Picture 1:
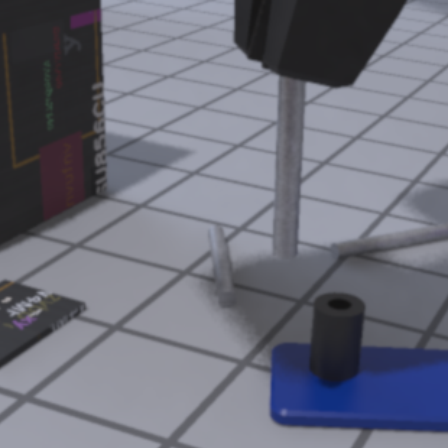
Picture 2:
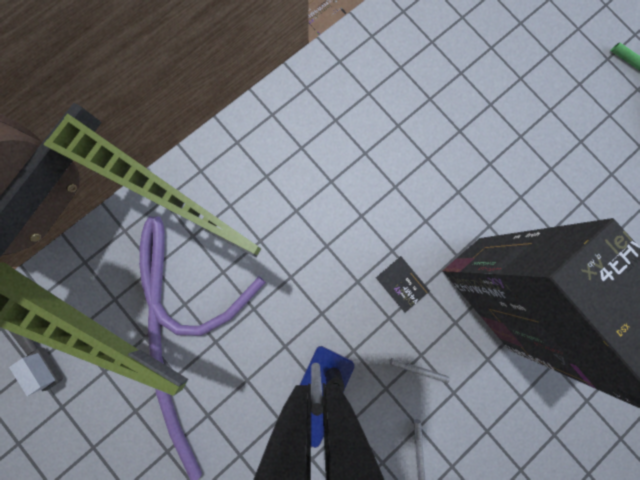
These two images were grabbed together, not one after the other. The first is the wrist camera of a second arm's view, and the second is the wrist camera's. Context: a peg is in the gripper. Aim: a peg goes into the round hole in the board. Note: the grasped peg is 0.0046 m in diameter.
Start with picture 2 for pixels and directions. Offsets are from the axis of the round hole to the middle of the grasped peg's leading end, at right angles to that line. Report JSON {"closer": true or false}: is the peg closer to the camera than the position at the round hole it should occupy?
{"closer": true}

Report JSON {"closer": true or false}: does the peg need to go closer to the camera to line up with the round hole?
{"closer": false}

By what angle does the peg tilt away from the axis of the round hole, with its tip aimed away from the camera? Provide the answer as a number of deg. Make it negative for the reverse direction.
1

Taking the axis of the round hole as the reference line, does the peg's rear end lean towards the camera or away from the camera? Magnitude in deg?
towards, 1°

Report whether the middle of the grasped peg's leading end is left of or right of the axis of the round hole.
left

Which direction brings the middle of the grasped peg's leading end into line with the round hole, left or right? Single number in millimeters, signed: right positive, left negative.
9.8

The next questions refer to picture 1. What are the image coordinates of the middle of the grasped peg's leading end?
[284, 252]

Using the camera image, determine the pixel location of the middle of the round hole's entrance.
[339, 304]

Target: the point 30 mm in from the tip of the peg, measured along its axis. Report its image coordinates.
[291, 91]

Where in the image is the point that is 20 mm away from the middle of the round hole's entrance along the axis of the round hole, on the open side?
[347, 216]

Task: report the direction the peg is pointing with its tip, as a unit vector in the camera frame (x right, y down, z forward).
[-0.06, 0.88, 0.46]

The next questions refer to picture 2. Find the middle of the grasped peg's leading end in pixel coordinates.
[315, 367]

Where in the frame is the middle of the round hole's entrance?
[335, 387]

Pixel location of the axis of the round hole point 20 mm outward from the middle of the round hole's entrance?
[339, 405]

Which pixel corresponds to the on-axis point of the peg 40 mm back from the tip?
[317, 408]

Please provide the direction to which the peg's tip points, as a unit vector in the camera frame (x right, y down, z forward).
[-0.03, 0.11, 0.99]

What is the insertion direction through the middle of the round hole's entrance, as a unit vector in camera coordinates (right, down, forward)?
[-0.03, 0.09, 1.00]

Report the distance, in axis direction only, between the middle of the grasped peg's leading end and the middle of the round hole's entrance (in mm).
20.6 mm

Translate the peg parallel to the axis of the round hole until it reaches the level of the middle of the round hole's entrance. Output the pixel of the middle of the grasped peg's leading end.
[315, 353]

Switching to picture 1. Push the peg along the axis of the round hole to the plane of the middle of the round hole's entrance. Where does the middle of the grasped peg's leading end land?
[279, 349]

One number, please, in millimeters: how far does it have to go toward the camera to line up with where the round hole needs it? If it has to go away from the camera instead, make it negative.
-20.6 mm

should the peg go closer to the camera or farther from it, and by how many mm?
farther from the camera, 20.6 mm
